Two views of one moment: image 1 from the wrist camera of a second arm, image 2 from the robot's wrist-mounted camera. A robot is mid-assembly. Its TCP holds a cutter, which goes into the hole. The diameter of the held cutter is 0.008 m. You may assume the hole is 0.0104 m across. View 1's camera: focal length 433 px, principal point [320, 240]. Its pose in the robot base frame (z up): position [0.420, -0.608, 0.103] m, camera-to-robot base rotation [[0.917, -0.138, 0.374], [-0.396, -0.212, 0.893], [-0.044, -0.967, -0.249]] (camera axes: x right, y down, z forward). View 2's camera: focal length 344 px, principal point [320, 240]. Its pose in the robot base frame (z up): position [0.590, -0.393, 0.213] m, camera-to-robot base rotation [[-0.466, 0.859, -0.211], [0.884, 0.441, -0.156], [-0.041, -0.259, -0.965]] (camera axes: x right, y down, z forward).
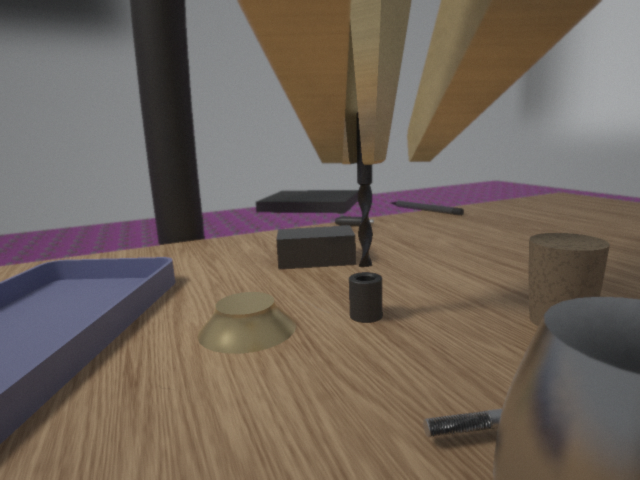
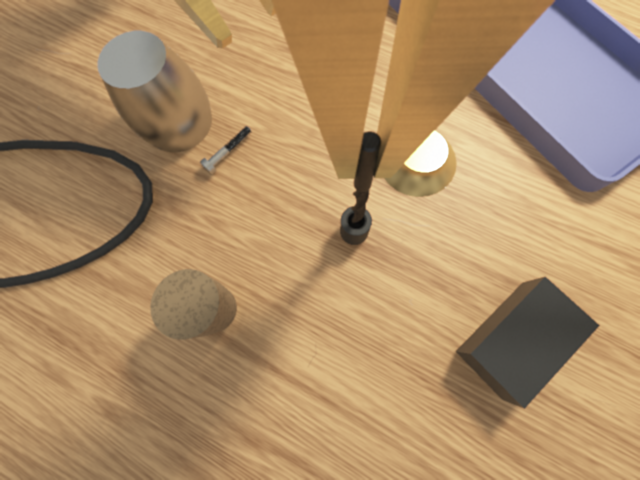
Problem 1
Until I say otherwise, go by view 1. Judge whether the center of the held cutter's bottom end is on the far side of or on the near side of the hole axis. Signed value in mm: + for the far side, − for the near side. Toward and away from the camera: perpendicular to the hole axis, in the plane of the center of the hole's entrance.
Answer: 0.2
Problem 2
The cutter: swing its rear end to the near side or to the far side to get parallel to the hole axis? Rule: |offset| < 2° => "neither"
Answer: neither
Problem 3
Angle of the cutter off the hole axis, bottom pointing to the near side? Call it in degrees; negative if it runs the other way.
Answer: -0.1
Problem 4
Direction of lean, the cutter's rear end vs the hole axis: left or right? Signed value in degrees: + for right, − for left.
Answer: 0.5
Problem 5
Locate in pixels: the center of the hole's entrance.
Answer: [365, 277]
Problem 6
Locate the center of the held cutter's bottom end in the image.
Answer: [365, 266]
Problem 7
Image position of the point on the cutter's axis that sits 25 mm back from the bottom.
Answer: [365, 221]
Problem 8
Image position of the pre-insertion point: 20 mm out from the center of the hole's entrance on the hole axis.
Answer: [364, 241]
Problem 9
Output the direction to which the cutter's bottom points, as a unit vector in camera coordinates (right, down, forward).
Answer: [0.03, 0.97, 0.25]
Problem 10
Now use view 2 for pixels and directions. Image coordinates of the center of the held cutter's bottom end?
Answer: [356, 217]
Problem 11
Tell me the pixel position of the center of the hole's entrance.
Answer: [356, 220]
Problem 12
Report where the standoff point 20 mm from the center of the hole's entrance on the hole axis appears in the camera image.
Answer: [358, 208]
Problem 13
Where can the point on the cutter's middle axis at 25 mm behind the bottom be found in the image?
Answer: [359, 200]
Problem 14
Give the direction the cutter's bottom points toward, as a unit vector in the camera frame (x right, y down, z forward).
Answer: [0.05, 0.26, 0.97]
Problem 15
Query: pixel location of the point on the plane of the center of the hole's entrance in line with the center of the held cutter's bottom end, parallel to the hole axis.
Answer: [356, 220]
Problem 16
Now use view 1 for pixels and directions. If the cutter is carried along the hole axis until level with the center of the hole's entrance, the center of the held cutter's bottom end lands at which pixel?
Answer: [365, 277]
